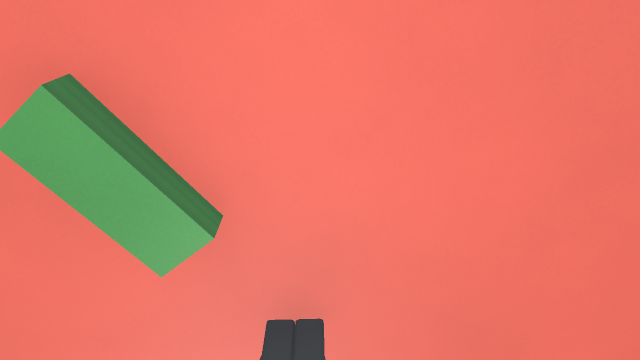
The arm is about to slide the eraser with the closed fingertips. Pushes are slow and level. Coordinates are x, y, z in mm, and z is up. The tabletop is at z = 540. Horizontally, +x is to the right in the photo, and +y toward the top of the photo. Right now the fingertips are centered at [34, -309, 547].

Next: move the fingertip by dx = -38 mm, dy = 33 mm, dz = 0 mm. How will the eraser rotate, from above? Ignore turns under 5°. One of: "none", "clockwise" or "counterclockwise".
clockwise
